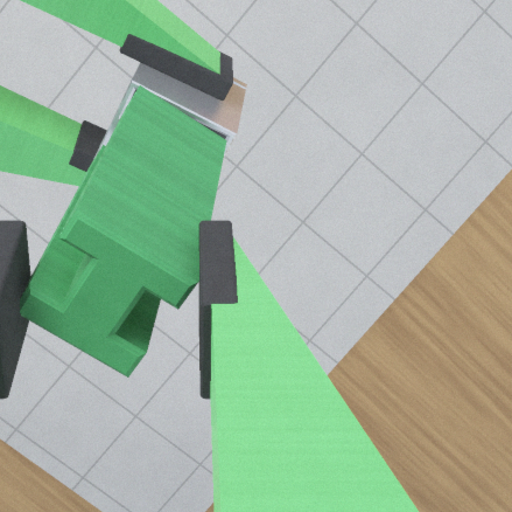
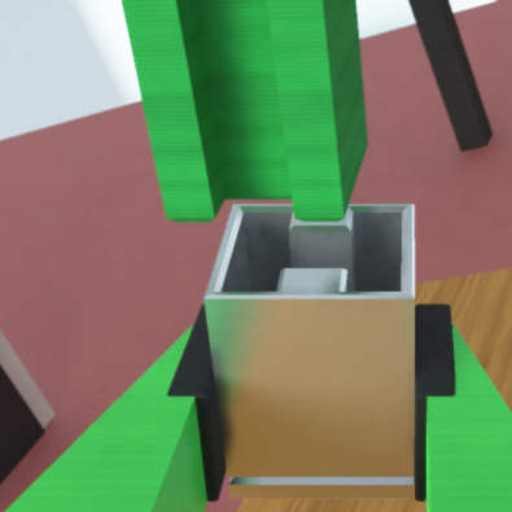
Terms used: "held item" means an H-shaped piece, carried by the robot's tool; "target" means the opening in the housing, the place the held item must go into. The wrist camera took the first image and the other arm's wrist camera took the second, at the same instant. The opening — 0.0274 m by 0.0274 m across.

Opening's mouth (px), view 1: (159, 155)
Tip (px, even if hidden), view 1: (157, 151)
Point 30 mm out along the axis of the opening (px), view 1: (141, 204)
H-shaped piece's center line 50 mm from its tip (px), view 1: (127, 233)
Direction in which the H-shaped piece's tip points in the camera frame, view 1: [0.11, -0.47, 0.88]
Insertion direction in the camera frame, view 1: [0.13, -0.51, 0.85]
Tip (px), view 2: (273, 186)
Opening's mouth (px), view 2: (316, 246)
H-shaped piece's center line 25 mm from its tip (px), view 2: (251, 23)
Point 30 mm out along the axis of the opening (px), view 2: (306, 62)
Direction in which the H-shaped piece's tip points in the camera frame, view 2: [0.05, 0.81, 0.58]
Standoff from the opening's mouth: 11.2 mm
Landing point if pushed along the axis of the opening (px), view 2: (279, 250)
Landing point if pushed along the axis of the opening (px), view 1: (164, 135)

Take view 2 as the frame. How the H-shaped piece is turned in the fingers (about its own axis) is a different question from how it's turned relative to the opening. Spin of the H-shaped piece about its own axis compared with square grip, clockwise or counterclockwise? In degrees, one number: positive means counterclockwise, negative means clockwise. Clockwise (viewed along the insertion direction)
-32

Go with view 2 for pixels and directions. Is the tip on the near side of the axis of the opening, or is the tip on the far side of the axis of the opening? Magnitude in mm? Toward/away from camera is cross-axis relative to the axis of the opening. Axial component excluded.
Near side, 0.7 mm

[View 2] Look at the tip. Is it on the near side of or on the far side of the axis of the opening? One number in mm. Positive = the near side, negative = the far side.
+0.7

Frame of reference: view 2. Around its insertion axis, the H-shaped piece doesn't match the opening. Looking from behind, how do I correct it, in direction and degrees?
Counter-clockwise by 6°

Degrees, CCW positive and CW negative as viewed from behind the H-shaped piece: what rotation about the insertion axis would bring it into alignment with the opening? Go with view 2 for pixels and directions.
6°

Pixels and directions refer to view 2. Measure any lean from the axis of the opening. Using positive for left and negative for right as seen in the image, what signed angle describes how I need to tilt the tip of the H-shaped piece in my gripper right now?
3°

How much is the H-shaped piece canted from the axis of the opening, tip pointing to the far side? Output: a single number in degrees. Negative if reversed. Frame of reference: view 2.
0

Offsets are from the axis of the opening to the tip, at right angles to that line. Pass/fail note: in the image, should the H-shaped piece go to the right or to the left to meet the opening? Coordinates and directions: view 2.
To the right

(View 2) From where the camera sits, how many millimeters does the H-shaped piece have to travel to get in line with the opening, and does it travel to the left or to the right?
6.1 mm, to the right

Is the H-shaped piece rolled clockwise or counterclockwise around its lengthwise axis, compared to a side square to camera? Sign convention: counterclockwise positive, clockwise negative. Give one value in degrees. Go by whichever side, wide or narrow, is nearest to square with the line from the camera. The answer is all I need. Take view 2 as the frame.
-15

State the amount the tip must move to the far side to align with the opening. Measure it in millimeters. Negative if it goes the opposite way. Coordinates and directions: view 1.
+6.1

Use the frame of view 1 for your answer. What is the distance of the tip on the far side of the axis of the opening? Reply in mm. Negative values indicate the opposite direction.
-6.1
